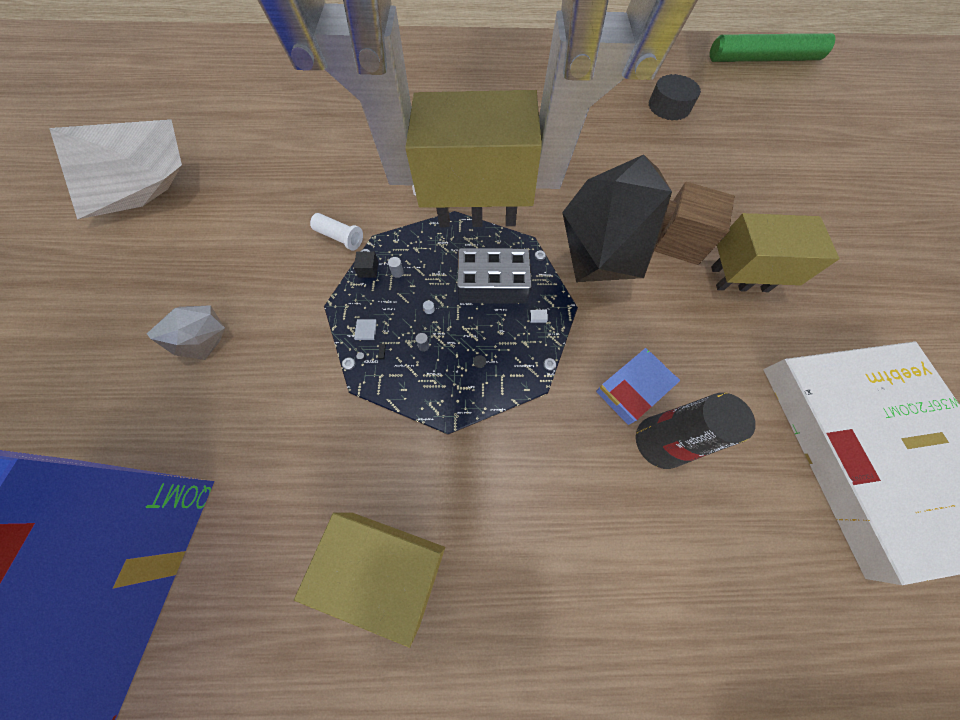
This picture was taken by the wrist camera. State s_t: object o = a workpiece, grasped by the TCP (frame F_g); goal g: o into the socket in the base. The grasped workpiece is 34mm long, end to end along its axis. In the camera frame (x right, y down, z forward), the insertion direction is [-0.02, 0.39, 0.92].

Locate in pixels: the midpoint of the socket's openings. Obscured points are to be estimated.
x=494, y=267

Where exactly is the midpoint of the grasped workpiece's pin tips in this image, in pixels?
x=477, y=210

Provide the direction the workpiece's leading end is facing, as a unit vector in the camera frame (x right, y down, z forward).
[0.03, 0.41, 0.91]

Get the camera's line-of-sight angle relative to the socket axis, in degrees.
38°

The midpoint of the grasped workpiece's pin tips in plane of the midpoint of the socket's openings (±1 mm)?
no

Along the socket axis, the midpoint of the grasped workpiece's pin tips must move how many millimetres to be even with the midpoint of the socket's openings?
42.6 mm

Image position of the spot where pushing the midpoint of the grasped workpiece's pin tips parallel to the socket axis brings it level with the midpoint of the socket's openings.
x=476, y=279

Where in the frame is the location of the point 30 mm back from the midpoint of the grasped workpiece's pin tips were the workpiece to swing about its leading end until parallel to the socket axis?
x=479, y=131

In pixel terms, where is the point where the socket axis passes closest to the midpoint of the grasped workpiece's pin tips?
x=500, y=196

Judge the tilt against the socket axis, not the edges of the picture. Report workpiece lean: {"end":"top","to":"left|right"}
{"end":"top","to":"left"}

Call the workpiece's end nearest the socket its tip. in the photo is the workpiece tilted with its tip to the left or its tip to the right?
right

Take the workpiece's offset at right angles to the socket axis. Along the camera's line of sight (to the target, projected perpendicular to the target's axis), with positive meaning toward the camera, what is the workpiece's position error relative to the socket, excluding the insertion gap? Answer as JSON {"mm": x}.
{"mm": 7.9}

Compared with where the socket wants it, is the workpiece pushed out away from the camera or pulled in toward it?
Pulled in

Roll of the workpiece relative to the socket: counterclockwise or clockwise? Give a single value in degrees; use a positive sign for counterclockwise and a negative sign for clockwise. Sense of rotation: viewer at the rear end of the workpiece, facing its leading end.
-1
